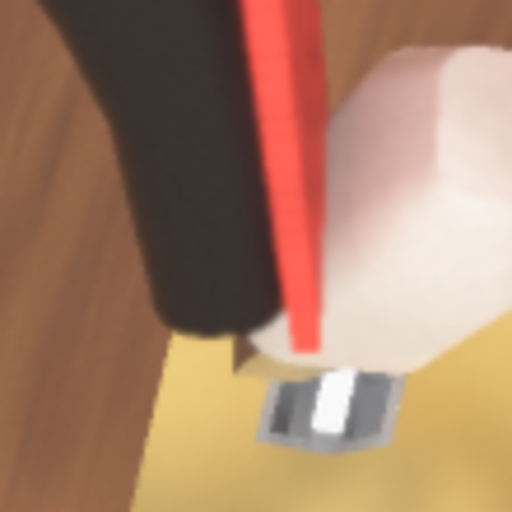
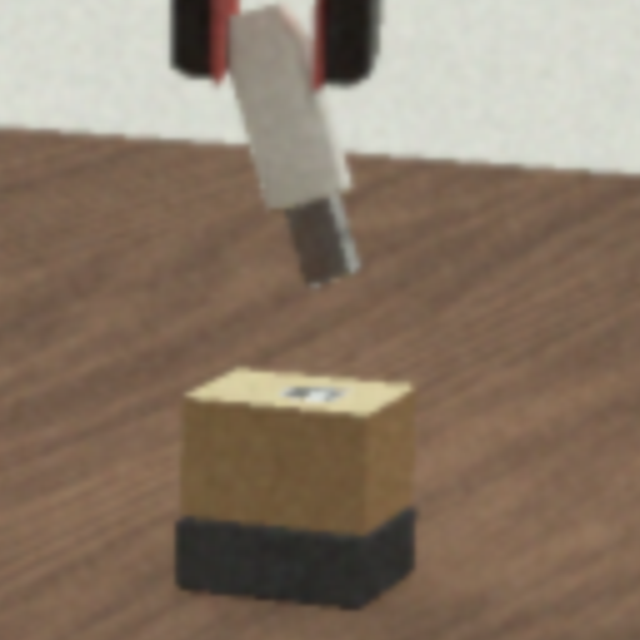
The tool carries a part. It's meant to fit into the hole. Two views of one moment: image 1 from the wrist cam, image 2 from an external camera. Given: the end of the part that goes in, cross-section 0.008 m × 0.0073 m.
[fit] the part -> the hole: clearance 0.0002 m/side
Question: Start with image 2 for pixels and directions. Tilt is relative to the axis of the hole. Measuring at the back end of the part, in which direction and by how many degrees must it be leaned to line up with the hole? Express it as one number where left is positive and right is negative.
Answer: -17.1°
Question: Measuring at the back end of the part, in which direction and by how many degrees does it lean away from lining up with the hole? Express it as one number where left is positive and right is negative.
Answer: +17.1°
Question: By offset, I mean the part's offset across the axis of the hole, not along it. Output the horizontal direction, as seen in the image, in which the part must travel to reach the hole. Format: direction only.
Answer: left
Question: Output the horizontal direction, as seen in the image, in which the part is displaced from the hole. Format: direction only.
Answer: right
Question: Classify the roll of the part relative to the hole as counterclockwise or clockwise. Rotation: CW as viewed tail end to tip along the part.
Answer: counterclockwise
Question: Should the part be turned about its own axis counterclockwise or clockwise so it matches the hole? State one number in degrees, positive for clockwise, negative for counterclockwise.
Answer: +9.6
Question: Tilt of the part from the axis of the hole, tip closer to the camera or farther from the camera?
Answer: closer
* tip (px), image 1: (290, 323)
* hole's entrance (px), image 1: (335, 387)
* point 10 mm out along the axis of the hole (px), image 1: (331, 347)
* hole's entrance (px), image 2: (312, 393)
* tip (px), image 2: (332, 278)
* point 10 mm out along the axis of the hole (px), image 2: (314, 328)
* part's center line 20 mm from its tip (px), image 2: (296, 148)
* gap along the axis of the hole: 17 mm
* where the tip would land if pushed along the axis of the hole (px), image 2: (329, 393)
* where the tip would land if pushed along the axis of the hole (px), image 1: (302, 395)
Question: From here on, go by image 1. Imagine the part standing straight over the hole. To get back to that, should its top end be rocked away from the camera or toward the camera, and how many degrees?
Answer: Away from the camera, 6.1 degrees.
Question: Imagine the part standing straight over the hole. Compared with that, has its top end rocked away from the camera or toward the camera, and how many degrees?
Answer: Toward the camera, 6.1 degrees.
